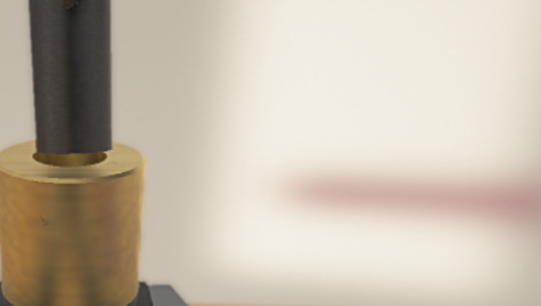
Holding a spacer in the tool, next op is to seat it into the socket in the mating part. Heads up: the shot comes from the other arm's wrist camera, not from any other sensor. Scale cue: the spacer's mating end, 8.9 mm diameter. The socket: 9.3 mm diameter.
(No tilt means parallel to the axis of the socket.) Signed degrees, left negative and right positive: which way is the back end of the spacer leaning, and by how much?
-2°
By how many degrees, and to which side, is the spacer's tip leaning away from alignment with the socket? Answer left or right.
2 degrees, right
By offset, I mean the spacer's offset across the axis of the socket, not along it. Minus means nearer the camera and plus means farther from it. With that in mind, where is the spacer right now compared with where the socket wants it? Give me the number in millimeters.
-5 mm
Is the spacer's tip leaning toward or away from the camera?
It's leaning toward the camera.
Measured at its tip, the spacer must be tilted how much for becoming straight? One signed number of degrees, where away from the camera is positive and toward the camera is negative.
+10°
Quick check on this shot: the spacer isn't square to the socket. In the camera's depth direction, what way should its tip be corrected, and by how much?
Away from the camera, 10°
